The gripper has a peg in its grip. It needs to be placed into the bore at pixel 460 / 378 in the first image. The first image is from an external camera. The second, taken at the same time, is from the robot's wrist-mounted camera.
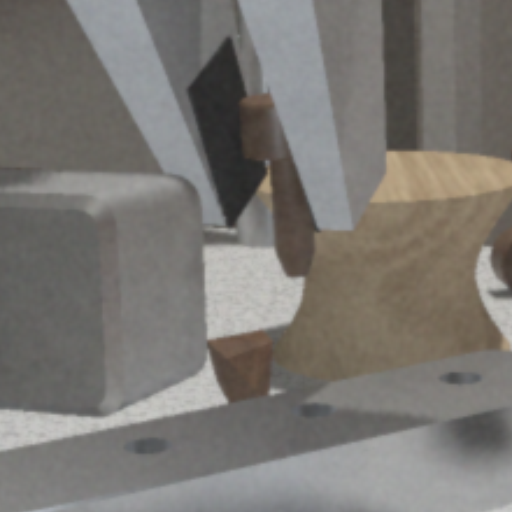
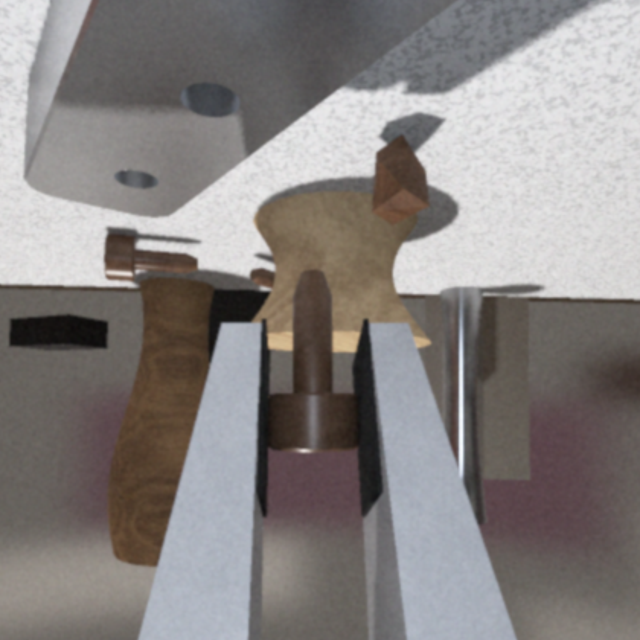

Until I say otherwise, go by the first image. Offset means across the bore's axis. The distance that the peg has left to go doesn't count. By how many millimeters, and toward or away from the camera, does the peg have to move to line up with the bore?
14.7 mm toward the camera.
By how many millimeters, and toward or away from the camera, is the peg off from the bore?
14.7 mm away from the camera.
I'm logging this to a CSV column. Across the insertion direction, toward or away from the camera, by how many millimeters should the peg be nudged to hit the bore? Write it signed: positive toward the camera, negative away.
14.7
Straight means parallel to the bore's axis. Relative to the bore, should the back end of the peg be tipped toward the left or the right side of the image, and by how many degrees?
Toward the right side, 2 degrees
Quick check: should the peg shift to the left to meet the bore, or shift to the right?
It should shift to the right.
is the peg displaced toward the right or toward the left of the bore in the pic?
toward the left
